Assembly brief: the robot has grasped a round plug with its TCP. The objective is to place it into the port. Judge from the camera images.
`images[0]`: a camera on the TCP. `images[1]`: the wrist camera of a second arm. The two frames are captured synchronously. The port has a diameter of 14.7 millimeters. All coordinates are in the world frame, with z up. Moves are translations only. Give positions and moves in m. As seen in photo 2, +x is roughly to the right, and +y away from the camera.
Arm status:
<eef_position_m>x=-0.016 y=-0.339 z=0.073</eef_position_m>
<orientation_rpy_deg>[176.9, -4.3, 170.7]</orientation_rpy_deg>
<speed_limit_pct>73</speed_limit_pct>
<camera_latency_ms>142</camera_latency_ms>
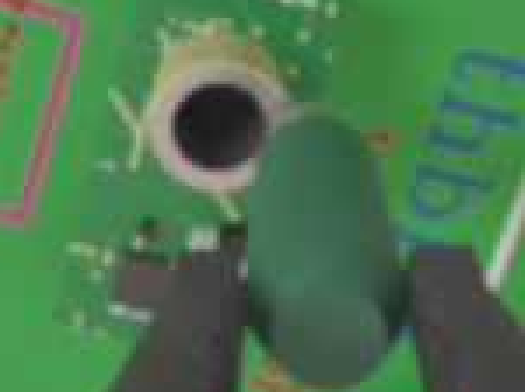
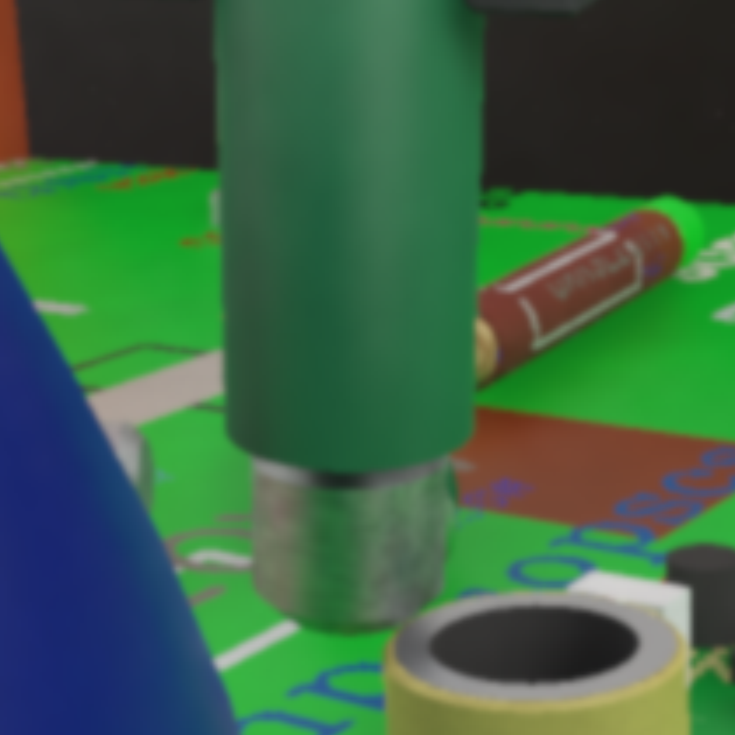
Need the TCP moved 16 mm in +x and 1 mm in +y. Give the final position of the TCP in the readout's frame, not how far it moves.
x=0.000 y=-0.338 z=0.073

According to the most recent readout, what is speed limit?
73%
